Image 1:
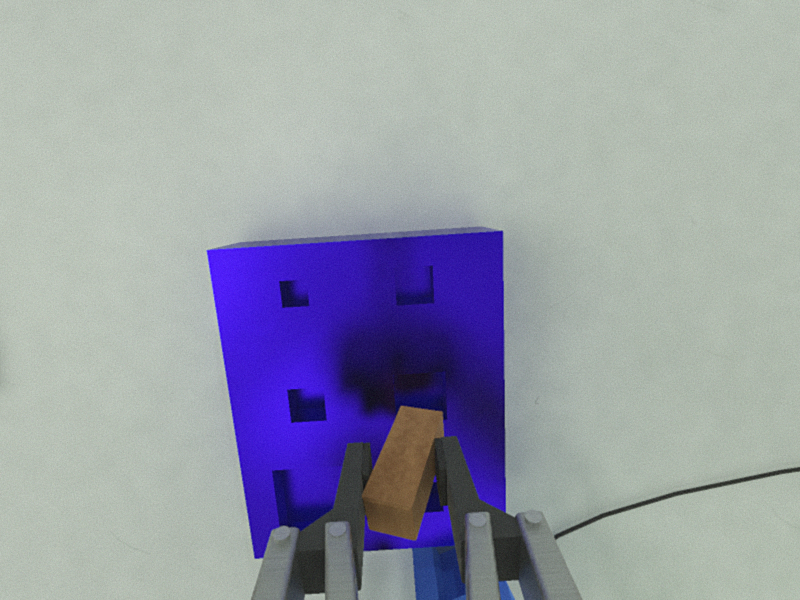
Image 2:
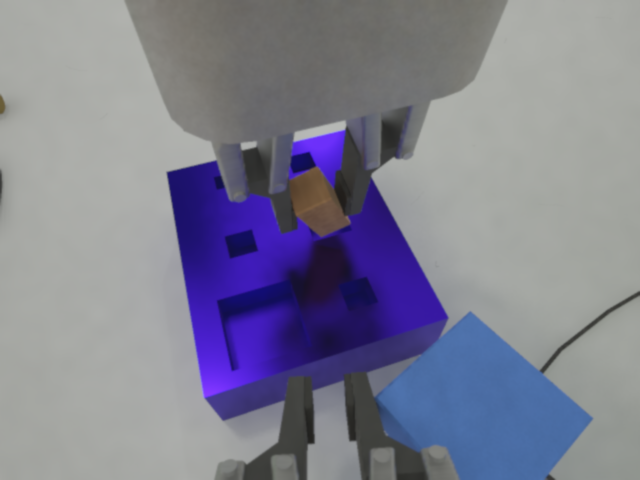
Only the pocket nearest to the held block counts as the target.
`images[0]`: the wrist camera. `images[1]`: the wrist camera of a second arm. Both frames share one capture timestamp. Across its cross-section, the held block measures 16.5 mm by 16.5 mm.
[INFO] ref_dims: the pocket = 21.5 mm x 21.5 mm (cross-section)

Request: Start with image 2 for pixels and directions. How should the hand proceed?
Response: Tilt the held block's back end 13.6° right and 23.3° to the far side, pivoting on its tip. Move the held block 2.0 mm left and 5.8 mm to the far side. Then push it straight in.

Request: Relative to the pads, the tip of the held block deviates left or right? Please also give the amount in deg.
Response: right, 20.1°

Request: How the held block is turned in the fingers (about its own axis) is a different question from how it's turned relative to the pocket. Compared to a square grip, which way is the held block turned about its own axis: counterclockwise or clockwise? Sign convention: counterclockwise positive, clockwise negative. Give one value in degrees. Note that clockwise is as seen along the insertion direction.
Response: 3.2
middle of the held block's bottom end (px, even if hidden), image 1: (423, 423)
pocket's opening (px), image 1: (420, 397)
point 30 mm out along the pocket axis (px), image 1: (427, 433)
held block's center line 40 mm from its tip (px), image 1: (391, 511)
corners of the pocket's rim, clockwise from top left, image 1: (393, 375), (445, 371), (447, 419), (396, 423)
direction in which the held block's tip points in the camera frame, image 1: [0.31, -0.50, 0.81]
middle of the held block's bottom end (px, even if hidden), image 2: (330, 216)
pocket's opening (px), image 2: (326, 220)
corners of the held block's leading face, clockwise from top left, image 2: (312, 210), (338, 198), (349, 223), (322, 235)
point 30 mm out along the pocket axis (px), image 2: (326, 182)
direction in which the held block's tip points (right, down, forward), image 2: [0.26, 0.21, 0.94]
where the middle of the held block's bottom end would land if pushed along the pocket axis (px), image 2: (330, 229)
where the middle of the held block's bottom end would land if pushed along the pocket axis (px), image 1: (421, 411)
